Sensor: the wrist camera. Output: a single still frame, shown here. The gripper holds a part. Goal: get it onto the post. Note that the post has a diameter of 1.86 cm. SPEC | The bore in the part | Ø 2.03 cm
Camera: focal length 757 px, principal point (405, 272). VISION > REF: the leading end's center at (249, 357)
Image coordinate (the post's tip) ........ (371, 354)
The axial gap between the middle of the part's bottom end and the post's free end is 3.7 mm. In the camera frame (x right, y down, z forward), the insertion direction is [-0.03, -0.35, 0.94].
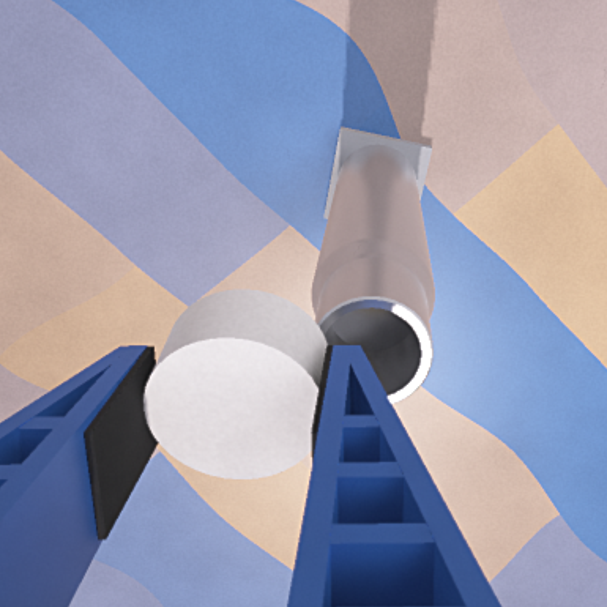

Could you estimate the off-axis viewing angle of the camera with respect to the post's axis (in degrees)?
27°
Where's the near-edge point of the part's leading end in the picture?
(259, 289)
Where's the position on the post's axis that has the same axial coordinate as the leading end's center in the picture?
(371, 366)
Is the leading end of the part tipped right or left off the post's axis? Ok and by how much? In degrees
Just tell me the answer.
Left, 2°
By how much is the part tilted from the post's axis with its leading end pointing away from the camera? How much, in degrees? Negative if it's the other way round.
-8
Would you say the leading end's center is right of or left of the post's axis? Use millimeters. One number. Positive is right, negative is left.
-17
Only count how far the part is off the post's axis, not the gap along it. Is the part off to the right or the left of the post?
It's off to the left.
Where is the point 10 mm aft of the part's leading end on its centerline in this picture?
(237, 401)
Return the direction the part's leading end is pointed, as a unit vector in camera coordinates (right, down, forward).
[-0.03, -0.48, 0.88]
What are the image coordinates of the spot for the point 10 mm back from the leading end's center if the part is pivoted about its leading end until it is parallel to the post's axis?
(236, 392)
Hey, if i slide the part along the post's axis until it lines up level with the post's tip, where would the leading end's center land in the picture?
(253, 346)
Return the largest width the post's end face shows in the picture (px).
124 px
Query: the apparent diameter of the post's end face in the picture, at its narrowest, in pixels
111 px
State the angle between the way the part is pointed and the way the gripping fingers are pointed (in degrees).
11°
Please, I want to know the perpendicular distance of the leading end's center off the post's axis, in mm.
17 mm
